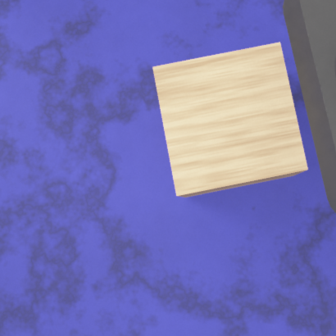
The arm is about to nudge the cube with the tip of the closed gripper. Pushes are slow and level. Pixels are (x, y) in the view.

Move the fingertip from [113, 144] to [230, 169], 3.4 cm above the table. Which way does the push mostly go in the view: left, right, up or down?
right

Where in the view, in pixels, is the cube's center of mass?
[229, 125]

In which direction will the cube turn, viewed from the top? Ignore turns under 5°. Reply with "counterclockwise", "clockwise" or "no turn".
counterclockwise
